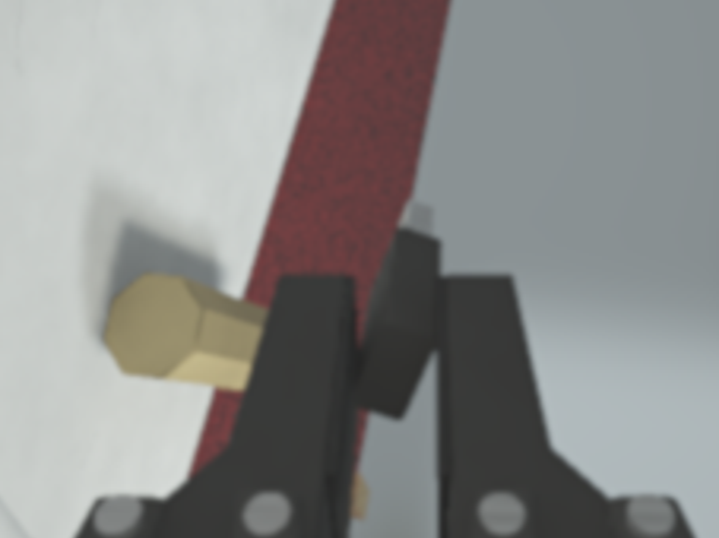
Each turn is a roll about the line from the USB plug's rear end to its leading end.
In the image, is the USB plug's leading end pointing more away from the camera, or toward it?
Away
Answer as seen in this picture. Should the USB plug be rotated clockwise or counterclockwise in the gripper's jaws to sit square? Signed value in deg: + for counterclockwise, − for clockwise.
+20
